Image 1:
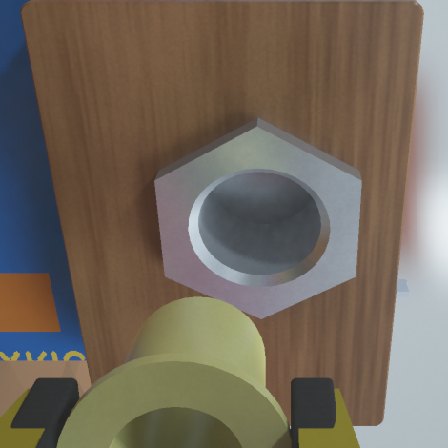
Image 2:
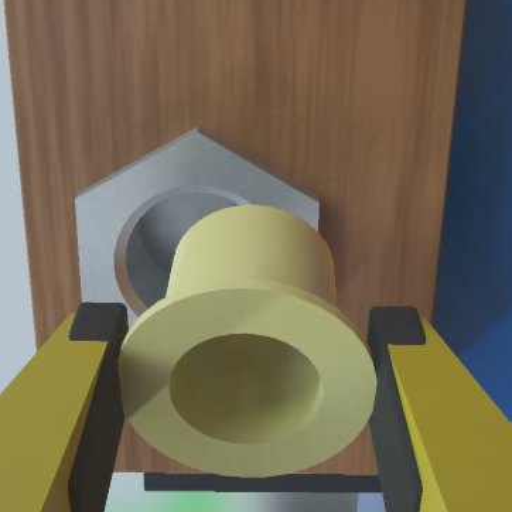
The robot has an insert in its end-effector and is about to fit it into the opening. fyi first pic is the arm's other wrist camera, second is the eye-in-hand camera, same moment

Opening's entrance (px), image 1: (259,230)
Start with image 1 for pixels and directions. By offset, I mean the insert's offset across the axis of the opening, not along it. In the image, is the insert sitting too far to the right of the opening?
No
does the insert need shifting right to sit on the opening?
yes
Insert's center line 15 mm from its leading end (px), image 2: (249,334)
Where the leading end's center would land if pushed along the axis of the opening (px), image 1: (215,266)
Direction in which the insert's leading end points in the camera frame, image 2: [0.02, -0.58, 0.82]
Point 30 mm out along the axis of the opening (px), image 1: (251,328)
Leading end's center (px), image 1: (198,359)
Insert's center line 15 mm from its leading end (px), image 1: (187,414)
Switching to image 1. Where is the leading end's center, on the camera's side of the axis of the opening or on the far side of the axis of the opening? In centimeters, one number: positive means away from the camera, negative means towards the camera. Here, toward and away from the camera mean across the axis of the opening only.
+1.17
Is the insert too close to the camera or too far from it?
Too far
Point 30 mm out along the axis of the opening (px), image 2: (186,336)
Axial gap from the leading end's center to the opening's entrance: 2.76 cm
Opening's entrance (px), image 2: (198,266)
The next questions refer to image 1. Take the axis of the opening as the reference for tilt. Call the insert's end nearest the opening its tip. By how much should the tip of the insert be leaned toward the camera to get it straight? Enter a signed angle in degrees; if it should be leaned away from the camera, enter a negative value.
14°
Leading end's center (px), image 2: (253,273)
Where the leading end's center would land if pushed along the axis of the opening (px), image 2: (253,218)
